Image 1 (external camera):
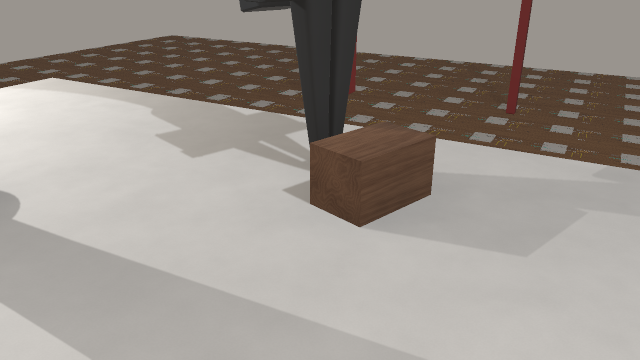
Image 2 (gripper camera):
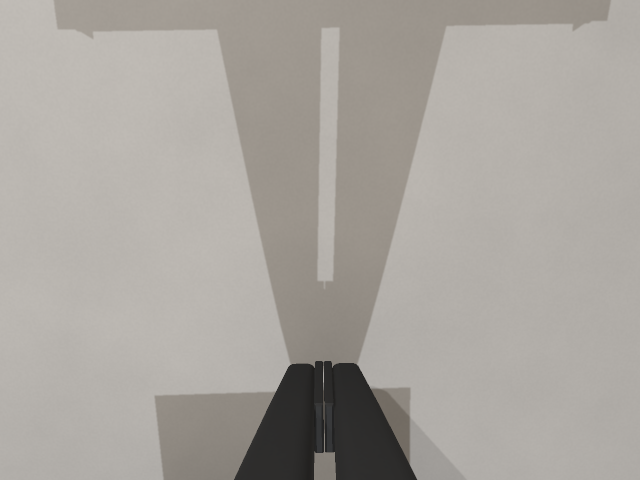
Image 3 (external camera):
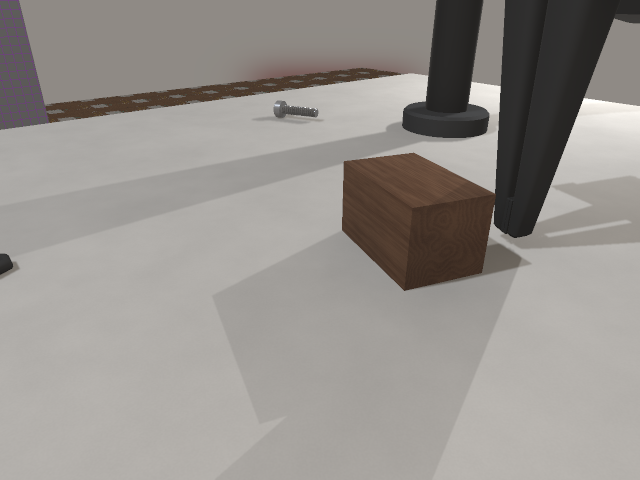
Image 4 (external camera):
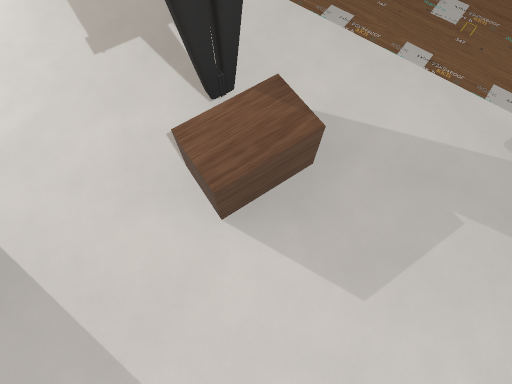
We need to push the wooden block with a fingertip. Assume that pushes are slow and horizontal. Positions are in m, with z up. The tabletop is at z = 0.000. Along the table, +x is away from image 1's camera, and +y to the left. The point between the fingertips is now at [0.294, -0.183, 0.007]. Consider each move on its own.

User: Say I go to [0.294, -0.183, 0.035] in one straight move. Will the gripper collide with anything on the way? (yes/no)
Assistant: no

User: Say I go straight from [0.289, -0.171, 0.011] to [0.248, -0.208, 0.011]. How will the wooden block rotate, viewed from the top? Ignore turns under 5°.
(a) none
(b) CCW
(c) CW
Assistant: a

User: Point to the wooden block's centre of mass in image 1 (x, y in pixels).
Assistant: [373, 169]
